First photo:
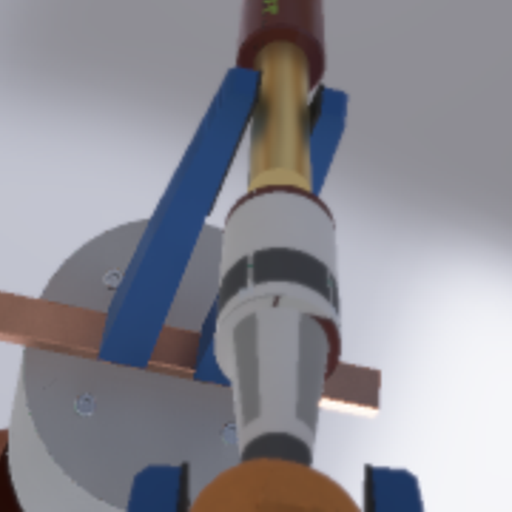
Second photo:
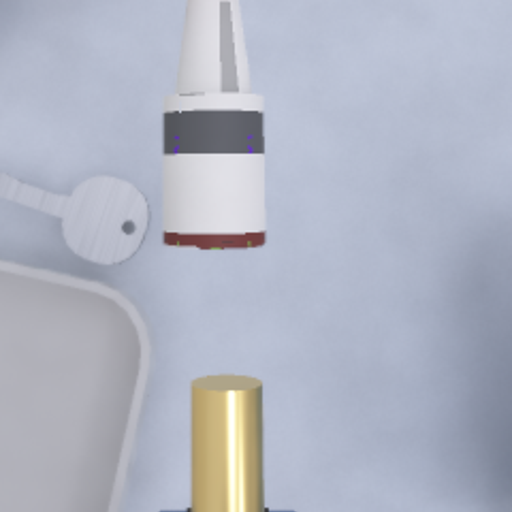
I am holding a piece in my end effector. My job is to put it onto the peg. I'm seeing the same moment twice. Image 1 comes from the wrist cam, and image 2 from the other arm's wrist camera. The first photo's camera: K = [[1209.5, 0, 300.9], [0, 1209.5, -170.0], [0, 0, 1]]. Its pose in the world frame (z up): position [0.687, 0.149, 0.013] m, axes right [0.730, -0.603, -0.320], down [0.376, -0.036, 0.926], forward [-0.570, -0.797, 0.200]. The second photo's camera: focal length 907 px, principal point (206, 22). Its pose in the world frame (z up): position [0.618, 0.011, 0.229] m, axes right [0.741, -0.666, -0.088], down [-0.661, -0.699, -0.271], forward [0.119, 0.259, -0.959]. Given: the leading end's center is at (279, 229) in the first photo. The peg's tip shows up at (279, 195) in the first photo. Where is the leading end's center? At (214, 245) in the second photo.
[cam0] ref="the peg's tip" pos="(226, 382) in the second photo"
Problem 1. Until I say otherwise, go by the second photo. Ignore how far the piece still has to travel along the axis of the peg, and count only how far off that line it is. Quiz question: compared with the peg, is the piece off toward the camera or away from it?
Away from it
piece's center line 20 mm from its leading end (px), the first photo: (278, 339)
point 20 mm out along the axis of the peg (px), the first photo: (277, 288)
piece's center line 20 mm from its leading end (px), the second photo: (213, 105)
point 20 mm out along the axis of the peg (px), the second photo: (225, 228)
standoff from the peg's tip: 1.7 cm
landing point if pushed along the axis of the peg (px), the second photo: (215, 371)
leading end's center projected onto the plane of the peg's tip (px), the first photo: (280, 153)
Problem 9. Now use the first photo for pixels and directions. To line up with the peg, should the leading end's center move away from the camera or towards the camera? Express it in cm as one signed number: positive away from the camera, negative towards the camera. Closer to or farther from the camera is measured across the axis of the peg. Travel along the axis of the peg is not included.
0.7
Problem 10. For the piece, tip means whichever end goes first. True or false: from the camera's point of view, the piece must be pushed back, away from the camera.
True
